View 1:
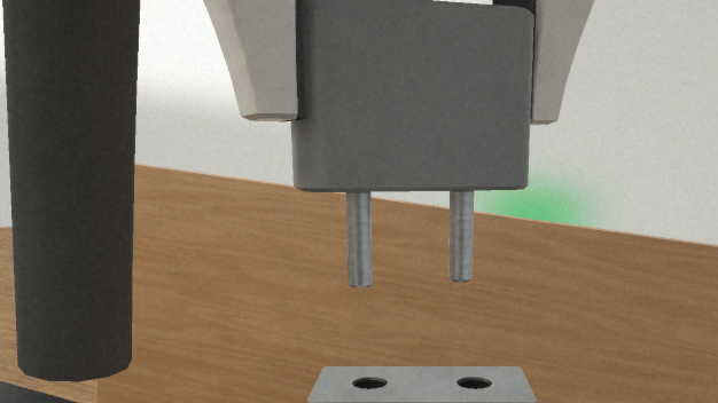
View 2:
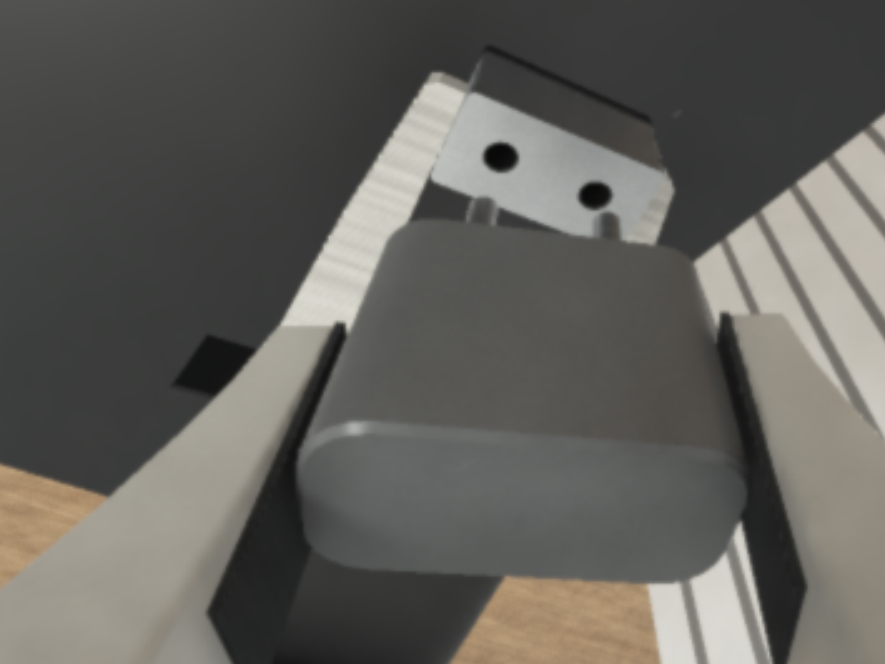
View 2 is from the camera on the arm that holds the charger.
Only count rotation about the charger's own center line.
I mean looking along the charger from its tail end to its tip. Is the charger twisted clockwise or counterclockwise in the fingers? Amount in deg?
10° clockwise
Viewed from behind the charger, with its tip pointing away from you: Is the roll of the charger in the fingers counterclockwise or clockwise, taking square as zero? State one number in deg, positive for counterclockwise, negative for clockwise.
-10
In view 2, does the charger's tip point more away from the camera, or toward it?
Away
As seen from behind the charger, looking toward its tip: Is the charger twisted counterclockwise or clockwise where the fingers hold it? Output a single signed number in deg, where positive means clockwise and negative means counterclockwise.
10
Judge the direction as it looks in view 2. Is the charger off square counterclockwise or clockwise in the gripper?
Clockwise
